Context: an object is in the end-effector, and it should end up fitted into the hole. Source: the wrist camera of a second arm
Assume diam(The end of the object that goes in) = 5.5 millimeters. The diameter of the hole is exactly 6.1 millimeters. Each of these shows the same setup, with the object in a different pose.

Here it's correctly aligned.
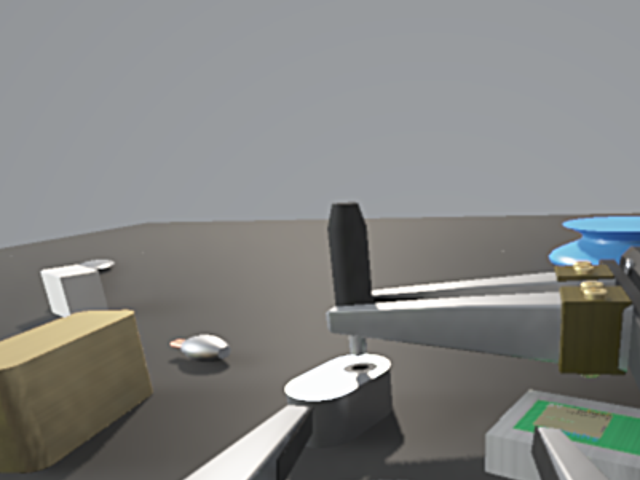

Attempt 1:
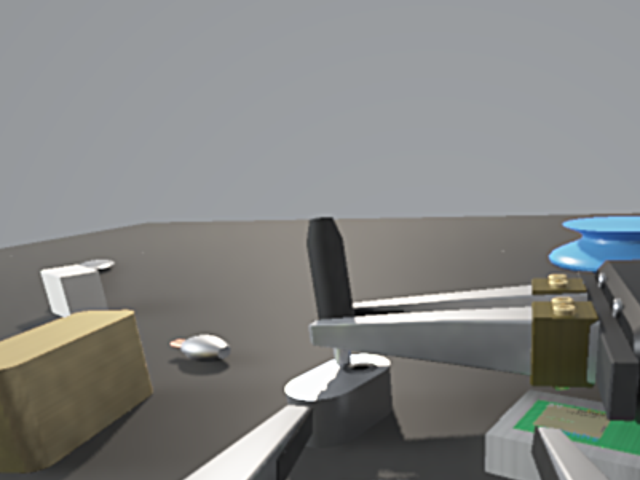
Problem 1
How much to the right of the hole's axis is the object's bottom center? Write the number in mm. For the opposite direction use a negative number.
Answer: -5.2
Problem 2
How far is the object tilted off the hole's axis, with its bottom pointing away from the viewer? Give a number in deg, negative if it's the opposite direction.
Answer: -15

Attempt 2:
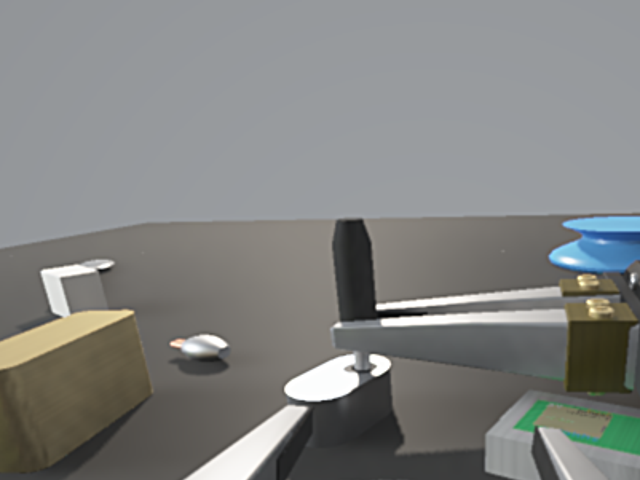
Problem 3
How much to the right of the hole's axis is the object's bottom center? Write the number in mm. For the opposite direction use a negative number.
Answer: +0.9
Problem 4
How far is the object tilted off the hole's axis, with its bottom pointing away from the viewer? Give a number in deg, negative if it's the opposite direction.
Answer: 0

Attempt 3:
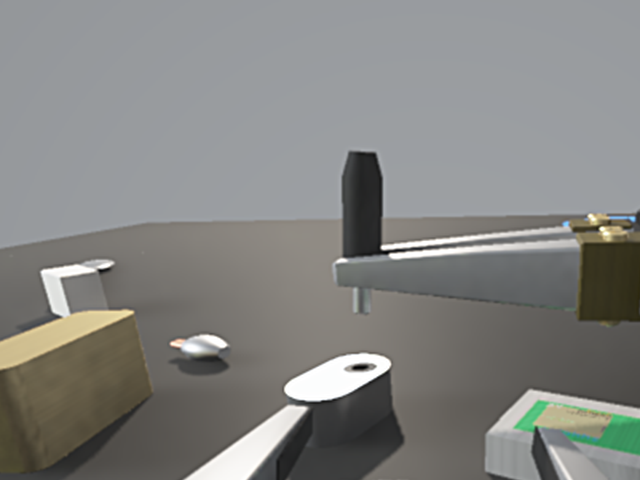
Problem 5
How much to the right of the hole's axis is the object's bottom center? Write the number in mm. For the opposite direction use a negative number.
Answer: +2.1
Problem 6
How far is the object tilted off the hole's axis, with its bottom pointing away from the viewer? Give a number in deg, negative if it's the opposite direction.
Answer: +2

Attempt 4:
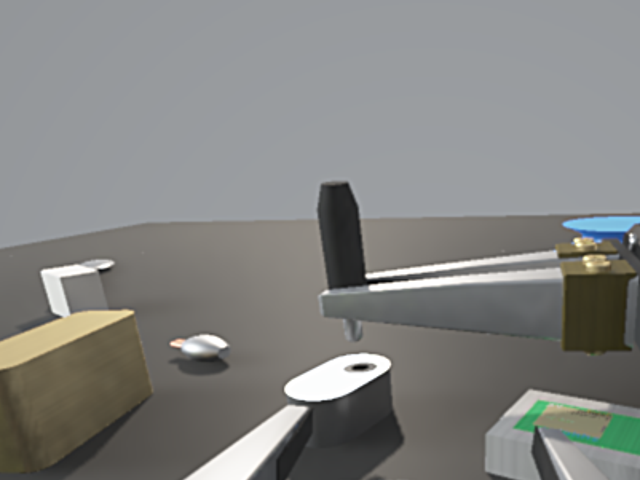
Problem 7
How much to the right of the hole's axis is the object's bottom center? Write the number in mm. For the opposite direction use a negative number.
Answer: -1.0
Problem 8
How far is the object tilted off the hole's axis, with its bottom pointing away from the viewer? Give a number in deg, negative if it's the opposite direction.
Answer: +5

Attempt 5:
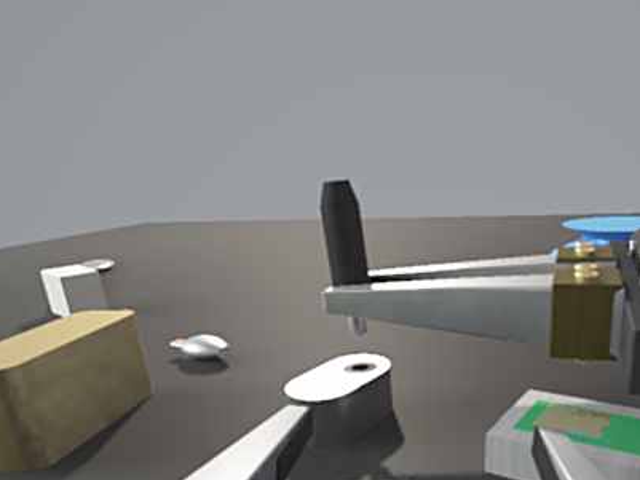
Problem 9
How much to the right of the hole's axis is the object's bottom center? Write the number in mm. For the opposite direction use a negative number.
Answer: +0.5
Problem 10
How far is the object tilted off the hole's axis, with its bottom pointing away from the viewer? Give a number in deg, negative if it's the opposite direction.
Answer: -5

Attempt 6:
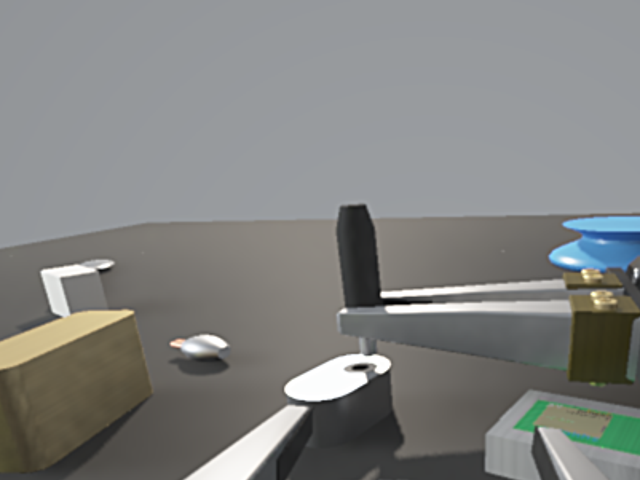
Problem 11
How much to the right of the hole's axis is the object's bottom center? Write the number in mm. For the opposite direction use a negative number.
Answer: +3.3
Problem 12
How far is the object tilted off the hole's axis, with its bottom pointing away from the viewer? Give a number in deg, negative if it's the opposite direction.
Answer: -1
